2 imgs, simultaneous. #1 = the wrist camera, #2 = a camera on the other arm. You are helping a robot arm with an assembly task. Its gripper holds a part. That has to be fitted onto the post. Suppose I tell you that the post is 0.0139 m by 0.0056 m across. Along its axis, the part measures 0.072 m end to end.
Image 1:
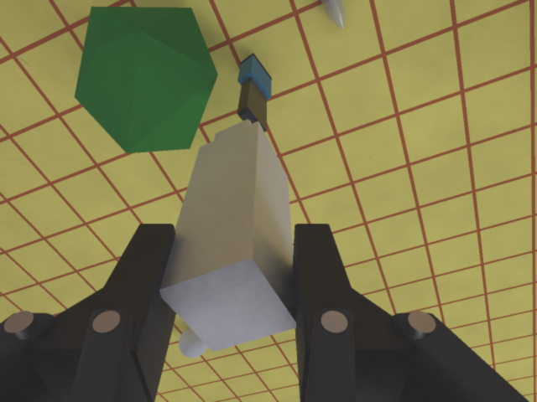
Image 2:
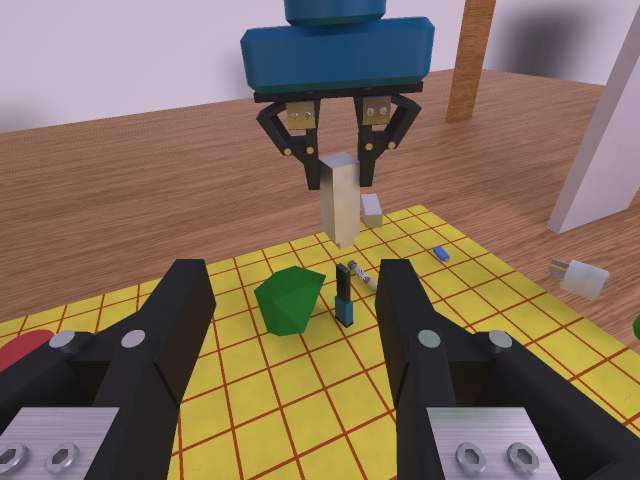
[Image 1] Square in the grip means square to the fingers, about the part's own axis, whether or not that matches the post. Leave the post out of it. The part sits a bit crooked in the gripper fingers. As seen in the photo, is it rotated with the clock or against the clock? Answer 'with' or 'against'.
against

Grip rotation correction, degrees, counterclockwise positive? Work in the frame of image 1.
-25°

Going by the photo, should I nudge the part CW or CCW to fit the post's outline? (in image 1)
Nudge it 11° CCW.

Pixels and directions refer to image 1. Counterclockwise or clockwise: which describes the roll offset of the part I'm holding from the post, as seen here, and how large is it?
Clockwise, 11°.

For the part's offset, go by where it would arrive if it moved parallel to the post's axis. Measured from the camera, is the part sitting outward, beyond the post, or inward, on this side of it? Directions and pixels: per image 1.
Inward

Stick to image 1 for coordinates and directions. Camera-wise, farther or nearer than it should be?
Nearer

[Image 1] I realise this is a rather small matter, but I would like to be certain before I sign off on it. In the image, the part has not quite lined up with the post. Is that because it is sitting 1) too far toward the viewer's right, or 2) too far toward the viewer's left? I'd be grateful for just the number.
2

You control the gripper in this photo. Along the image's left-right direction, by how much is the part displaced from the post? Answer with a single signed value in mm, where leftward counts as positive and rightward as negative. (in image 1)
+1 mm
